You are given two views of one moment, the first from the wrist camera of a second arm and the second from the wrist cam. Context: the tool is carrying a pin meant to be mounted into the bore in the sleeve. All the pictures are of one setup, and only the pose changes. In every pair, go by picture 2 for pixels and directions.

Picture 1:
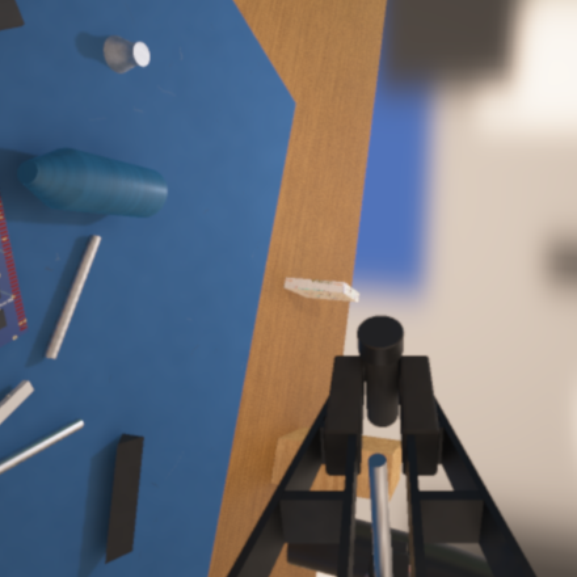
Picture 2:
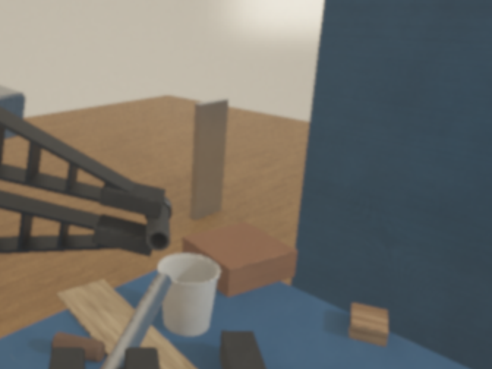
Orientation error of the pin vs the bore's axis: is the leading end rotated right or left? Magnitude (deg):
Right, 15°
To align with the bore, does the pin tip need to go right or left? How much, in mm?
Left, 1.3 mm
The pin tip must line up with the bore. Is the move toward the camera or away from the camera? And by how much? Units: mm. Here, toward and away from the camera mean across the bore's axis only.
Toward, 2.4 mm
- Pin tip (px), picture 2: (163, 281)
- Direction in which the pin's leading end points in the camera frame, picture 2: [0.33, -0.24, 0.92]

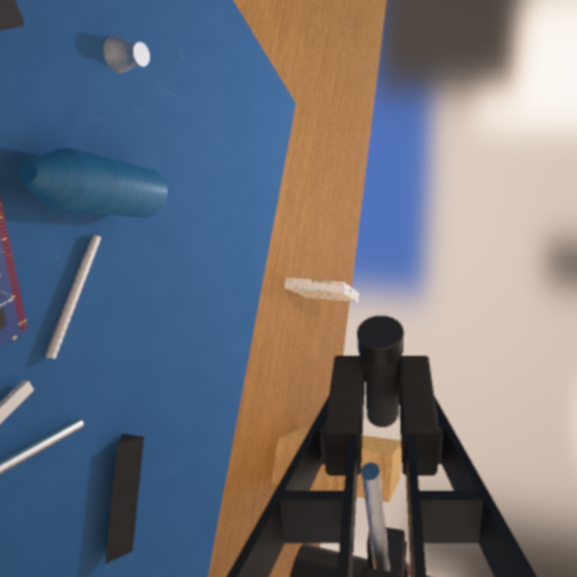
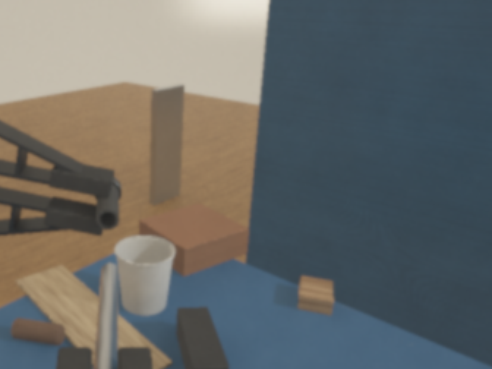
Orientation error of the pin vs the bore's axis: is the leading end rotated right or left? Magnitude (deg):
Right, 2°
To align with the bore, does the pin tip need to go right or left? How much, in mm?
Left, 0.8 mm
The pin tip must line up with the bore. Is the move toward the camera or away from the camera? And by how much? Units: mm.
Toward, 4.7 mm
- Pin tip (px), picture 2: (110, 271)
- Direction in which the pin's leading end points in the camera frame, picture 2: [0.01, -0.30, 0.96]

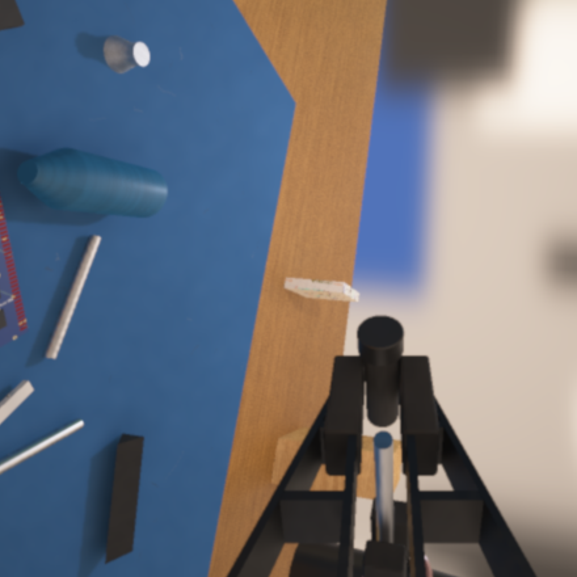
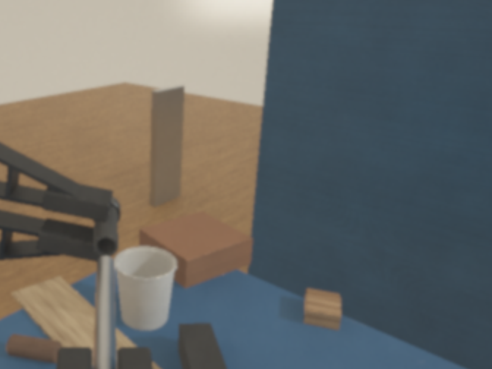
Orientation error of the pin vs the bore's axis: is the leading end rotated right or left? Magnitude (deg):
0°
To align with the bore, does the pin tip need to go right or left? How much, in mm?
0.0 mm
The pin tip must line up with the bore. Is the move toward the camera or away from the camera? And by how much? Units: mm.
0.0 mm
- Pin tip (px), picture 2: (105, 263)
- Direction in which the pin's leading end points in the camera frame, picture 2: [-0.02, -0.35, 0.94]

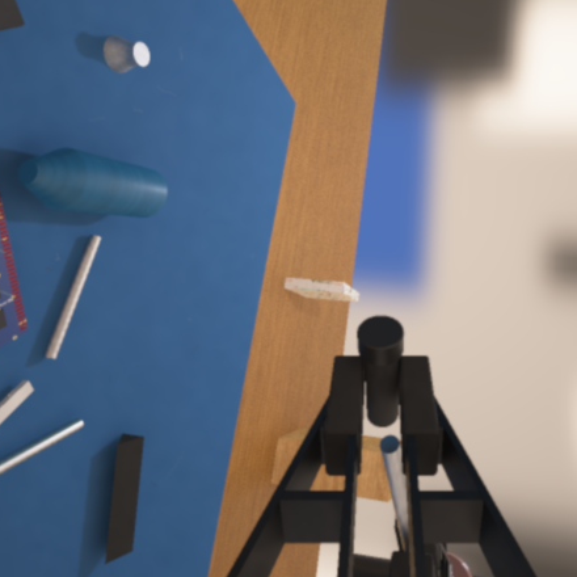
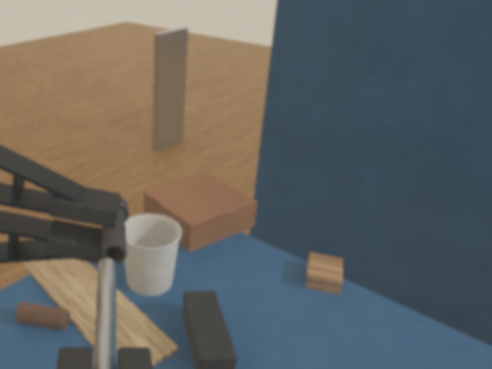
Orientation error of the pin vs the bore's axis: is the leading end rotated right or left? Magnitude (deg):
0°
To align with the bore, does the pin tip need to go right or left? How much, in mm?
Right, 2.5 mm
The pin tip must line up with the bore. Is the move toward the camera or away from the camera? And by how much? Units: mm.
Away, 2.4 mm
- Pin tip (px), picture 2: (107, 266)
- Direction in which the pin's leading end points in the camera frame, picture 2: [-0.01, -0.33, 0.94]
